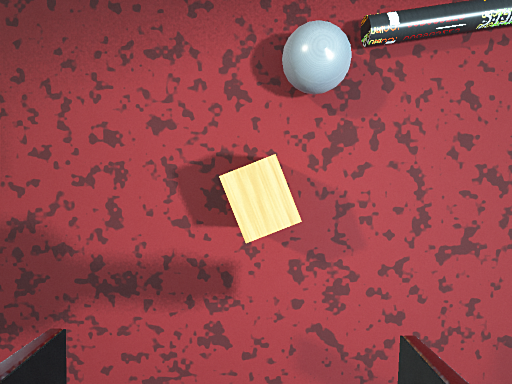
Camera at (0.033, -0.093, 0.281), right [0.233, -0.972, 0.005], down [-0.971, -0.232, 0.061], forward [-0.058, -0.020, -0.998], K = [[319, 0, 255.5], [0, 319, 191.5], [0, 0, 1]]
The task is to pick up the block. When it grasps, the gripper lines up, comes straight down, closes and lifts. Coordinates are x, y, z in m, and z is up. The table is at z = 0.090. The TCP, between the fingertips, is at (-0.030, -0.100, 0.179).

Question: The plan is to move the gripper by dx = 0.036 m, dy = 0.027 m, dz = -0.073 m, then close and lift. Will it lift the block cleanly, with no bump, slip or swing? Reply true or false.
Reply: true
